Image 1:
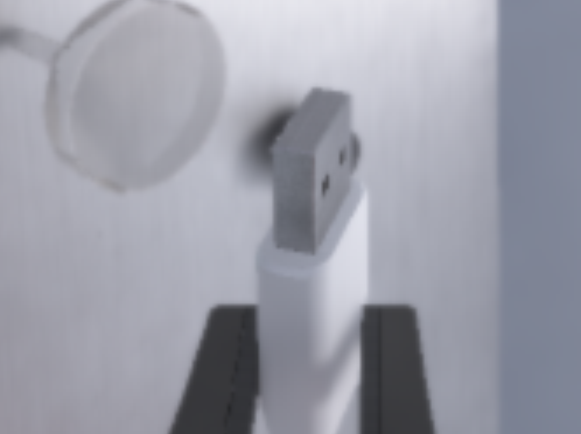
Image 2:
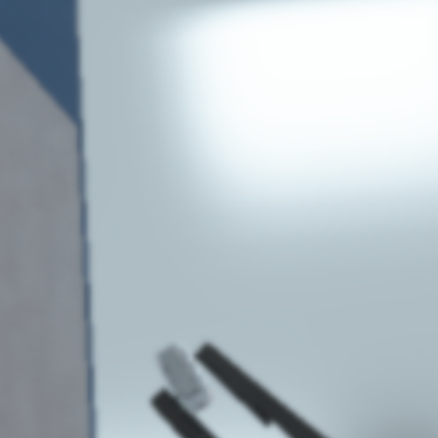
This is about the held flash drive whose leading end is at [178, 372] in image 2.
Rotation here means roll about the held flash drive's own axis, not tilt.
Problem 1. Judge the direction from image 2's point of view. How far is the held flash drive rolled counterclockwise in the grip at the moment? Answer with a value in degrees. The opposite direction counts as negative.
-16
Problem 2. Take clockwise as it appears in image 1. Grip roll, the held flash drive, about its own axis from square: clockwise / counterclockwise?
clockwise
